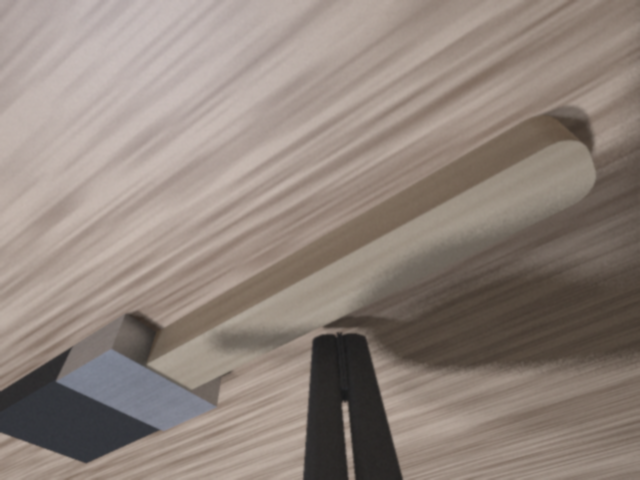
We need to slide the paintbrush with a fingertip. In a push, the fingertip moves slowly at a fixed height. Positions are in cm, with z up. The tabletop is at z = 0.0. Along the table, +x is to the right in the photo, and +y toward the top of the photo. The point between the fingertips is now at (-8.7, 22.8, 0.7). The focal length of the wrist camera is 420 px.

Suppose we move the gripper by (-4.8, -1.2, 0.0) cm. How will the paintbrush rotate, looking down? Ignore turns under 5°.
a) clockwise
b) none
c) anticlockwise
b

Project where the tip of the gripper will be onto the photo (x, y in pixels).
(190, 368)
